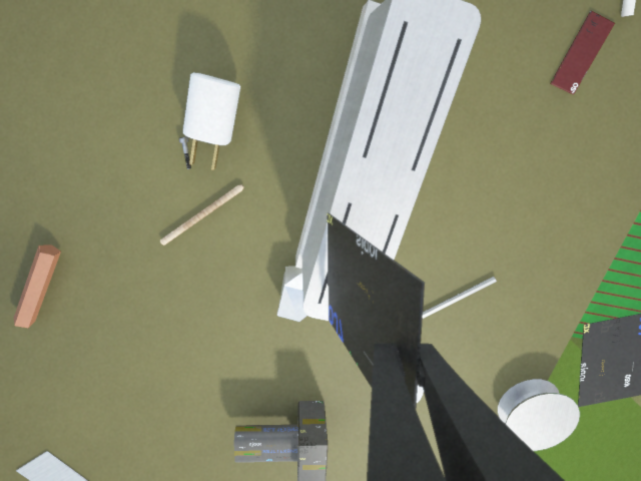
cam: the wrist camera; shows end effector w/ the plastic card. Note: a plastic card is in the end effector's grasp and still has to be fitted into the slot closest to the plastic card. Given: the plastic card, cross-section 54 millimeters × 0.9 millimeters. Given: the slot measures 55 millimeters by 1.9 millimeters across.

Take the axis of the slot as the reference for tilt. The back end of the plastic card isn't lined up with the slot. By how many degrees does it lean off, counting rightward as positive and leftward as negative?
+13°
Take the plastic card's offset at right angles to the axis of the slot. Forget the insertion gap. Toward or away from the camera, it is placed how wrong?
Too far away from the camera
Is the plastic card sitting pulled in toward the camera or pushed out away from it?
Pushed out away from the camera, 4 mm.
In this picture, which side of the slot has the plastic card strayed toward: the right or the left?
It has strayed toward the left.
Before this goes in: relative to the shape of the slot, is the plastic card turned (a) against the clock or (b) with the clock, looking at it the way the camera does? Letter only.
a
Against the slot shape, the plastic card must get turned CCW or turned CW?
CW
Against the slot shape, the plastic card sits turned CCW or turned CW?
CCW
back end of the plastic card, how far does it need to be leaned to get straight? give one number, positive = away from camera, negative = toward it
+3°
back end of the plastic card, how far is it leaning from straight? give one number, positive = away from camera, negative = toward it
-3°
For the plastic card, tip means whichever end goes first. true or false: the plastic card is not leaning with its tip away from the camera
false
